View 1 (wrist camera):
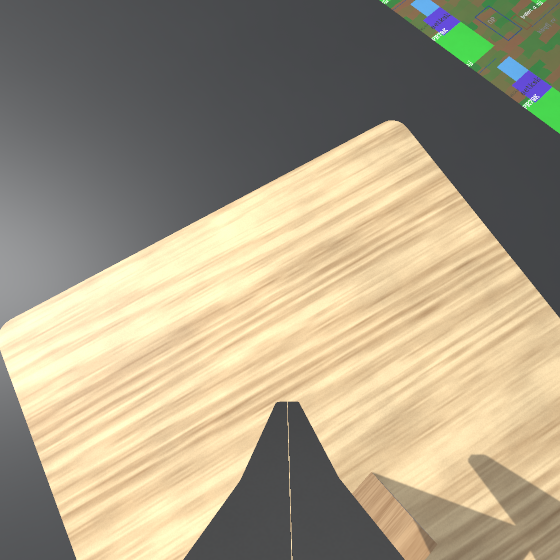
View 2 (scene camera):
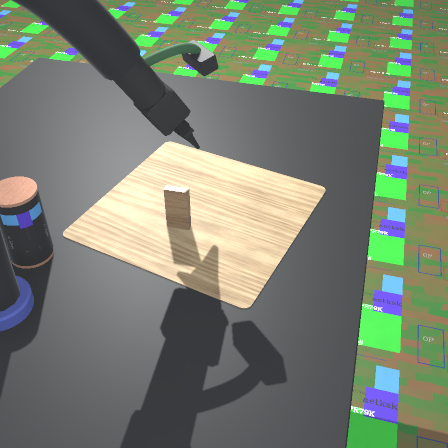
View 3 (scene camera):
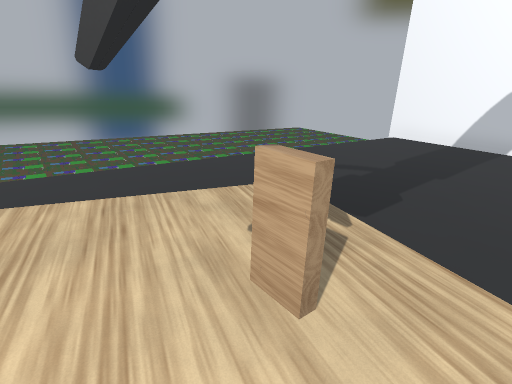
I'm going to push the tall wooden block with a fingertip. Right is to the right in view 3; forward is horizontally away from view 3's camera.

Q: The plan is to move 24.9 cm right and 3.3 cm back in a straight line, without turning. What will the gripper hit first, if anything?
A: The can
